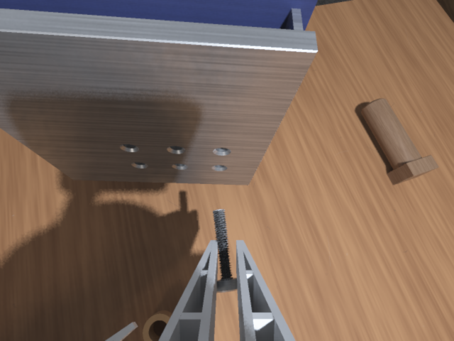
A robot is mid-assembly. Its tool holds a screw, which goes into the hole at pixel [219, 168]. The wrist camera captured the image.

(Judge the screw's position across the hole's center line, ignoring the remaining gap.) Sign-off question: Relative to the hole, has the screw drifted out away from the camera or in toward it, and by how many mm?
In toward the camera, 28.6 mm
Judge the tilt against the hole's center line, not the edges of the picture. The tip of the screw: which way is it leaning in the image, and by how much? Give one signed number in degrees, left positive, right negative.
8°
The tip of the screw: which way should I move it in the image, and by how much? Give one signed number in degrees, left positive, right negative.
-8°
